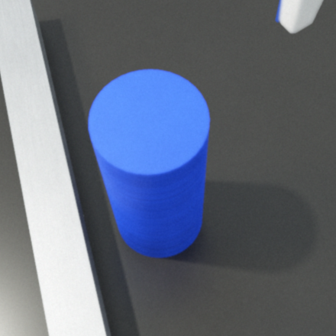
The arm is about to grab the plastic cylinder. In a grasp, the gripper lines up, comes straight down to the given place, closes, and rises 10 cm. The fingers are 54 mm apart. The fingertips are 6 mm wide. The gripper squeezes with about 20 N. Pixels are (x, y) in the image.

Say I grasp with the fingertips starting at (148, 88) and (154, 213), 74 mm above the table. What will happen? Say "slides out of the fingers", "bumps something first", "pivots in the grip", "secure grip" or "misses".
secure grip
